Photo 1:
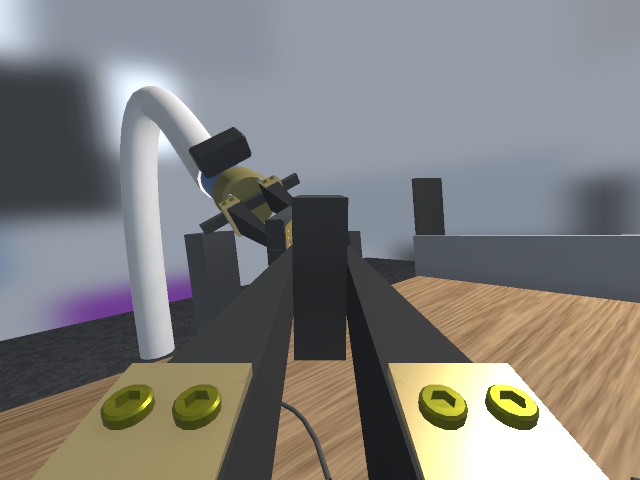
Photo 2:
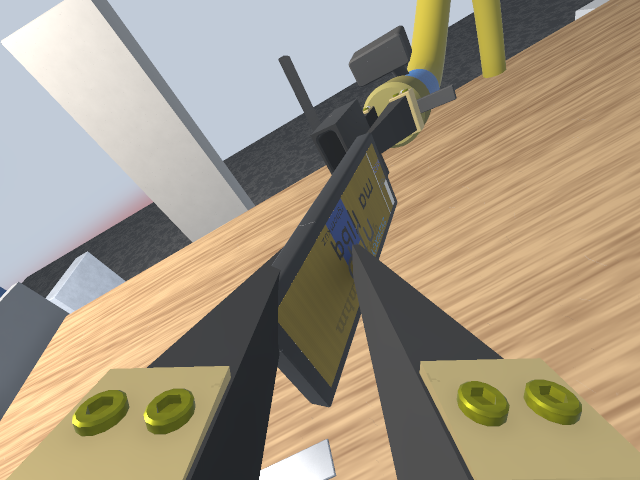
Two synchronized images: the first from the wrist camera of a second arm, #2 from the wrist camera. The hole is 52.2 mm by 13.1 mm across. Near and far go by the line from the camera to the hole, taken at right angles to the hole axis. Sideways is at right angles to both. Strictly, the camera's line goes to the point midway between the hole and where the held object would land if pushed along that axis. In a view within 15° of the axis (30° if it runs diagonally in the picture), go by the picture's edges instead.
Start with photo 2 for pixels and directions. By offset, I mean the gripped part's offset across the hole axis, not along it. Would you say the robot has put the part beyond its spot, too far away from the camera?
No
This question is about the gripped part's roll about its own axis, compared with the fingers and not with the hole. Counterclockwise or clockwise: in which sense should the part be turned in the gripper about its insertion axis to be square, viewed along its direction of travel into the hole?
Clockwise
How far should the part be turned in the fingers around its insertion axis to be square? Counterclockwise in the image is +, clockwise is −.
-26.6°
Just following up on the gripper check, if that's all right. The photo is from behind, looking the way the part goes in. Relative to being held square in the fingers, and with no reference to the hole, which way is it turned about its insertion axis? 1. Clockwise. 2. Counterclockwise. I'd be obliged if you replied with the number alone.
2
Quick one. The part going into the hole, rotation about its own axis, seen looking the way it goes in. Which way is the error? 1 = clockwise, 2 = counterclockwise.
1
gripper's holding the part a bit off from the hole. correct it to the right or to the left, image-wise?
to the left
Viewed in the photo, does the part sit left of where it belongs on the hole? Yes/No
No
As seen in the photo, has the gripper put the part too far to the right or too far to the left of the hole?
It has put it too far to the right.
